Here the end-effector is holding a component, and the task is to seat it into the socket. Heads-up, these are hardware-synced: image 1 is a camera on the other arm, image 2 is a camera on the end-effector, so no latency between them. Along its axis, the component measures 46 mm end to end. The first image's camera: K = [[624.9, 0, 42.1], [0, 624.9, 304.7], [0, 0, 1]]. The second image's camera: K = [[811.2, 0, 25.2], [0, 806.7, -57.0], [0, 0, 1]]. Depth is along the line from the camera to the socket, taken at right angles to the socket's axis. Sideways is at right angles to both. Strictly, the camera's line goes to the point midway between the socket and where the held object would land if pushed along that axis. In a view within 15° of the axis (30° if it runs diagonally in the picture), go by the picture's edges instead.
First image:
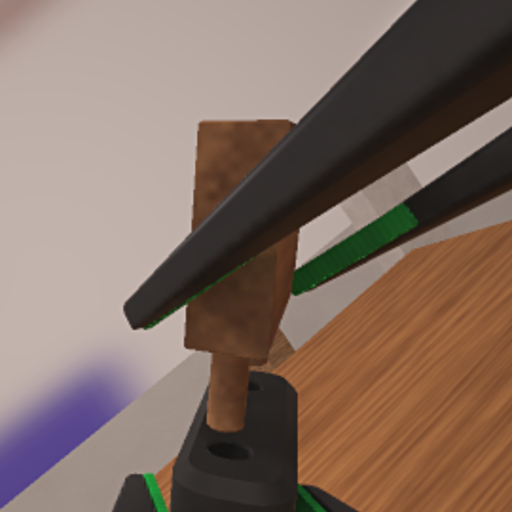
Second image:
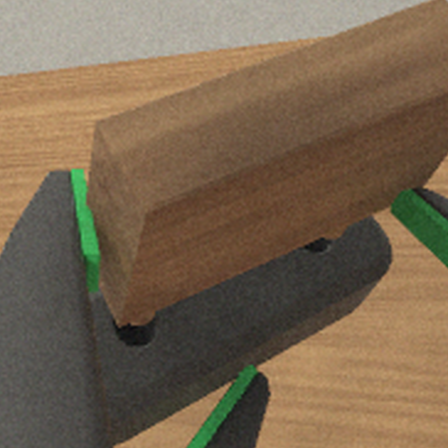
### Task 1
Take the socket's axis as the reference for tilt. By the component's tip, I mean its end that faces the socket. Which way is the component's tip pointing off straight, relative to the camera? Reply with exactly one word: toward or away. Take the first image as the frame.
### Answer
away

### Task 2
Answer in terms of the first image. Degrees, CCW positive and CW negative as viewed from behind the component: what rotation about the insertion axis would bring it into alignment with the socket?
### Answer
3°

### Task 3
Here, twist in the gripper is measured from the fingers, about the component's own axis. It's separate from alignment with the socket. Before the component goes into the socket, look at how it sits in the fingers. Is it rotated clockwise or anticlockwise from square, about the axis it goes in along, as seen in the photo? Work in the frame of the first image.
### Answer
It's rotated anticlockwise from square.

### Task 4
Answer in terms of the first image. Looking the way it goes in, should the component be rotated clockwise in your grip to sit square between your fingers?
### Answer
Yes

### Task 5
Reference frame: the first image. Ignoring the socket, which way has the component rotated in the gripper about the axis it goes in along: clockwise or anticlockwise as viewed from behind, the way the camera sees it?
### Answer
anticlockwise
